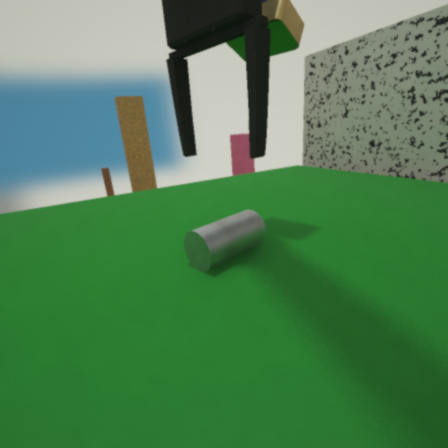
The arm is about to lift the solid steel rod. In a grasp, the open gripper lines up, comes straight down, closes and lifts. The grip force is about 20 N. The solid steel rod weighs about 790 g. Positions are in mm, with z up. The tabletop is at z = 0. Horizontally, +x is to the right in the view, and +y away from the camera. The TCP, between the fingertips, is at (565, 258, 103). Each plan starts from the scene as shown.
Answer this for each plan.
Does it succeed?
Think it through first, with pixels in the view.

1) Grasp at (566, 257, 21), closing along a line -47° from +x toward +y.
Open fingertips: (201, 229) and (258, 248)
Their height above the table: 21 mm
Way in: clear.
The fingers overlap it by 20 mm from their tips.
Width at the pads: 40 mm
Once gripped, the pads press on it about 5° from head-on.
Weight: about 790 g
Center of mass: (226, 238), 1 mm horizontally from the middle of where it's gripped
The pads can hold that.
Answer: Yes.

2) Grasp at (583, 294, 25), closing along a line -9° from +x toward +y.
Open fingertips: (206, 222) and (278, 220)
Their height above the table: 25 mm
Way in: clear.
The fingers overlap it by 16 mm from their tips.
They meet a corner or a slope.
That's too steep for friction to hold.
Answer: No.

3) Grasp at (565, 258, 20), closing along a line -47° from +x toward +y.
Open fingertips: (201, 230) and (257, 249)
Their height above the table: 20 mm
Way in: clear.
The fingers overlap it by 21 mm from their tips.
Width at the pads: 40 mm
Once gripped, the pads press on it about 5° from head-on.
Weight: about 790 g
Center of mass: (226, 238), 1 mm horizontally from the middle of where it's gripped
The pads can hold that.
Answer: Yes.

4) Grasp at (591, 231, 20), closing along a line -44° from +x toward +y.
Open fingertips: (222, 238) and (293, 259)
Their height above the table: 20 mm
Way in: a finger hits the solid steel rod at (216, 221).
Answer: No.

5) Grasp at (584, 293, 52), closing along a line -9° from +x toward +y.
Open fingertips: (204, 200) and (279, 197)
Their height above the table: 52 mm
Way in: clear.
Between the pads: nothing. They close 11 mm short of it.
Answer: No.

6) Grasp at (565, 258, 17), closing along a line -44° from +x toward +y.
Open fingertips: (200, 233) and (259, 251)
Their height above the table: 17 mm
Way in: clear.
The fingers overlap it by 24 mm from their tips.
Width at the pads: 40 mm
Once gripped, the pads press on it head-on.
Weight: about 790 g
Center of mass: (226, 238), 0 mm horizontally from the middle of where it's gripped
The pads can hold that.
Answer: Yes.
